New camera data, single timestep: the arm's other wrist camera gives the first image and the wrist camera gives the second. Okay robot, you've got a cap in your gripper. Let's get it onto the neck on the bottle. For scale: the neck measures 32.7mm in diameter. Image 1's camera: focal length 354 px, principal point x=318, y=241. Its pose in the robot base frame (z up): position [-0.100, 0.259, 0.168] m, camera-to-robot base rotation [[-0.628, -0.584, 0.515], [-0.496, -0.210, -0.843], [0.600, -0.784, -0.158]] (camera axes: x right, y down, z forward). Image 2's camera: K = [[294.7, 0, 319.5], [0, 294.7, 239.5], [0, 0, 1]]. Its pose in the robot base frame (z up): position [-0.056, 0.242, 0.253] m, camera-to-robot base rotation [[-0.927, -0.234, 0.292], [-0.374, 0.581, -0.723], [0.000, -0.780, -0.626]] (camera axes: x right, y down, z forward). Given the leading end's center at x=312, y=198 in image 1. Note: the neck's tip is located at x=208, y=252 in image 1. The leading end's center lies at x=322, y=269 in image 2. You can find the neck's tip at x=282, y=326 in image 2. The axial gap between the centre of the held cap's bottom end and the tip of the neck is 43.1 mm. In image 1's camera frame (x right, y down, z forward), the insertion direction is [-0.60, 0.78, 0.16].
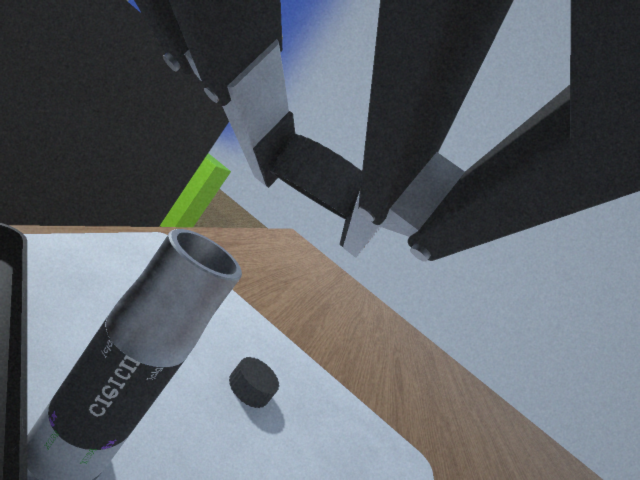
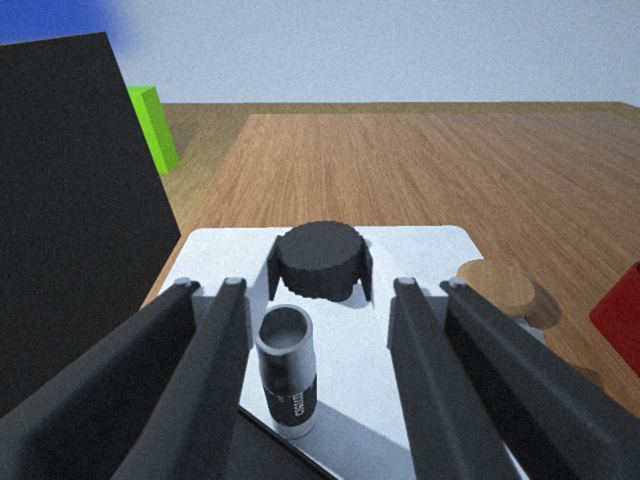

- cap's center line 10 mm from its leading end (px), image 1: x=326, y=175
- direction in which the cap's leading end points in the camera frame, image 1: [-0.52, 0.85, 0.05]
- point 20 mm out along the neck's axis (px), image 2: x=279, y=303
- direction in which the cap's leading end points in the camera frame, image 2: [0.12, 0.83, 0.55]
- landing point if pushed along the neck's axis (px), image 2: x=321, y=326
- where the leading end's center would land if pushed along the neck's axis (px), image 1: x=247, y=286

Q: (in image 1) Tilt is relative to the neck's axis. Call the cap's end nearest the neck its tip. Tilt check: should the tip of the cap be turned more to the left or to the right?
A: left

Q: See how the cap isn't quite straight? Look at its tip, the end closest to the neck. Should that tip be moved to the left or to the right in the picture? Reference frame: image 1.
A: Left

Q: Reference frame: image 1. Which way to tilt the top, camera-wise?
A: Toward the camera.

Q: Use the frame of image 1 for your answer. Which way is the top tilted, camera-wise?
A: Away from the camera.

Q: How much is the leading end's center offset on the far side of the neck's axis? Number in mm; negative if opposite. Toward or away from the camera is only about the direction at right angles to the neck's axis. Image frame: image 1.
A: -7

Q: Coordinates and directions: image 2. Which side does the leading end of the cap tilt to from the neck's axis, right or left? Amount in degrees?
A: 6° right

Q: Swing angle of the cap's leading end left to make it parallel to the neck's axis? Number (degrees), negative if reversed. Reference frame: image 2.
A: 6
